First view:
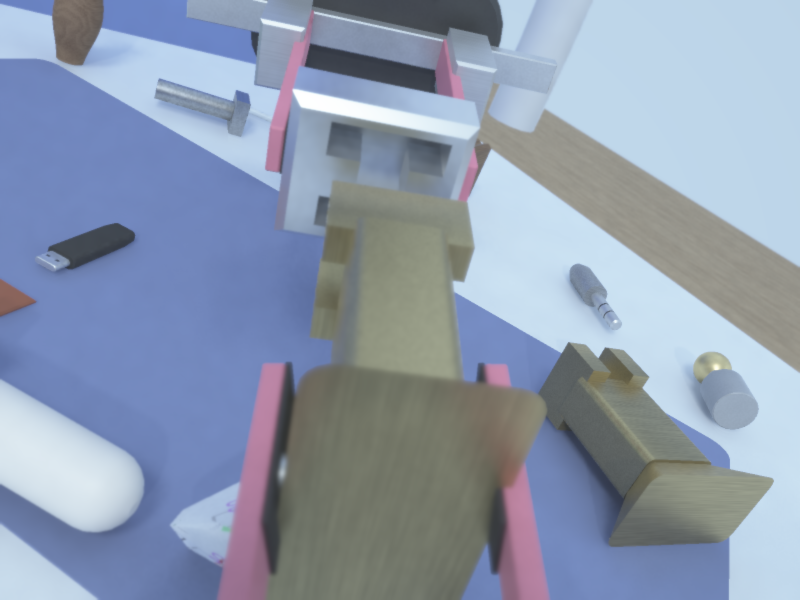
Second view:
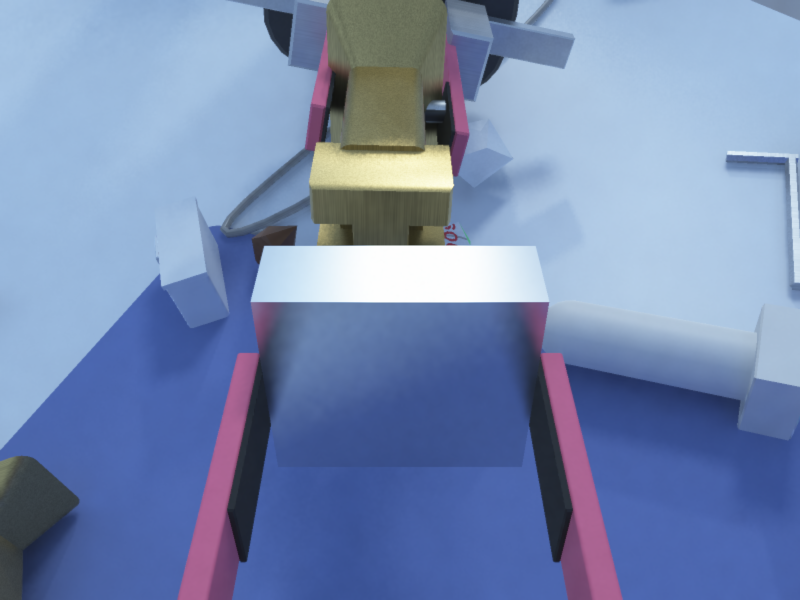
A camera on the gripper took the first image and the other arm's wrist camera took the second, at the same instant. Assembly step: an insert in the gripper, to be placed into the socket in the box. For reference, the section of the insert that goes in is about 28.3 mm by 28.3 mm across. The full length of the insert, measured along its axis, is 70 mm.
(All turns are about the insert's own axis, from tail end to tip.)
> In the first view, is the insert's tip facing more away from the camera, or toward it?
away
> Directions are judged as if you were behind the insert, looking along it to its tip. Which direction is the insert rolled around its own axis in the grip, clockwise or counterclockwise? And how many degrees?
10.1° clockwise
